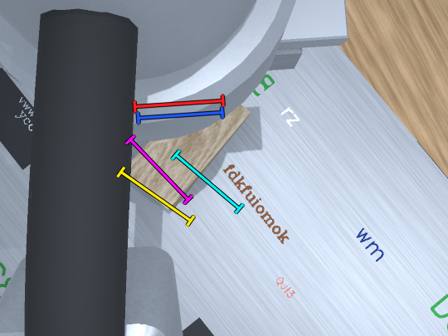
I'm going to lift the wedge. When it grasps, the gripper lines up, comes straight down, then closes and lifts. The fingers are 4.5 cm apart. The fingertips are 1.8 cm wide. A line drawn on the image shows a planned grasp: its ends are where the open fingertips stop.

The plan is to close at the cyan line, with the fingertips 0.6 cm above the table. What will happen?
A finger hits the wedge on the way in.
